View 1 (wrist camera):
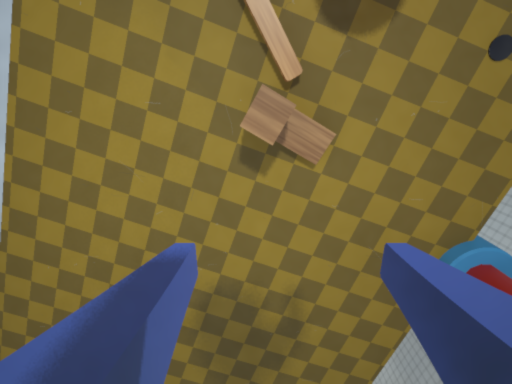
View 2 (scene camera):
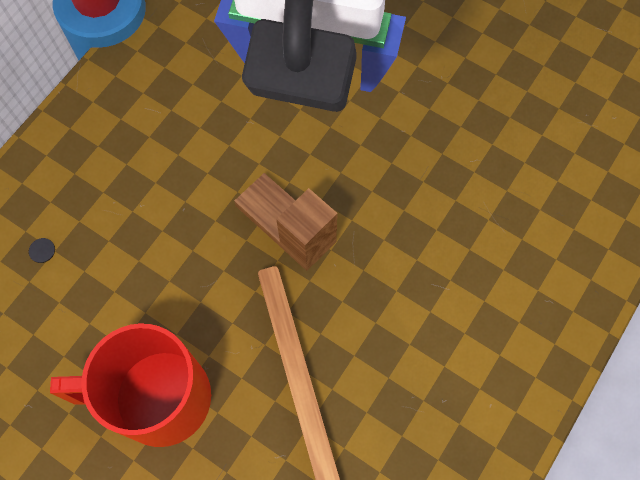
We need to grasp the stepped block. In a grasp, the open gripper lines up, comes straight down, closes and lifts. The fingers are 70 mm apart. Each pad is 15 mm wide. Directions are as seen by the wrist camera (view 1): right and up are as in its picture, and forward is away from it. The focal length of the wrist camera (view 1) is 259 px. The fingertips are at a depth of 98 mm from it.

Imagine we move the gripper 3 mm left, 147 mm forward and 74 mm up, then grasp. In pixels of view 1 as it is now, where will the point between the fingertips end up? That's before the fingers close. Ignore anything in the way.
(266, 140)

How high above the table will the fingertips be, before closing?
50 mm

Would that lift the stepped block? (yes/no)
no

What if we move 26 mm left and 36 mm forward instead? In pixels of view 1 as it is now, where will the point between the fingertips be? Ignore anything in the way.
(229, 241)

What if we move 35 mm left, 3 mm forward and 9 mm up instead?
(198, 233)

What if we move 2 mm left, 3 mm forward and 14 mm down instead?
(282, 292)

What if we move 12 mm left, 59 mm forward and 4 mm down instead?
(256, 240)
